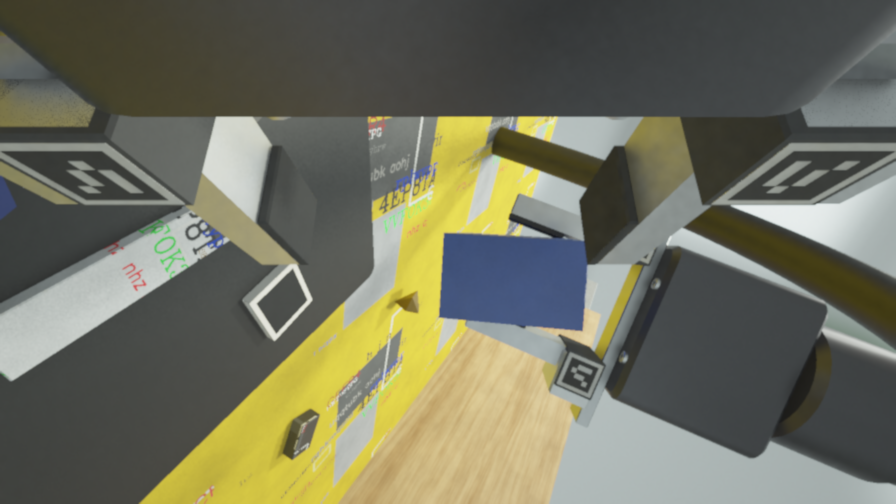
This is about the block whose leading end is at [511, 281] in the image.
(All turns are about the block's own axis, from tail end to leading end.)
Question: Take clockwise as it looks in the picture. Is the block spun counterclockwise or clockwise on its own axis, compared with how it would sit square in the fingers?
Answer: Counterclockwise
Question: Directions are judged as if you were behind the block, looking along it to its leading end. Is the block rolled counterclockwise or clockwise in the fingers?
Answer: Clockwise
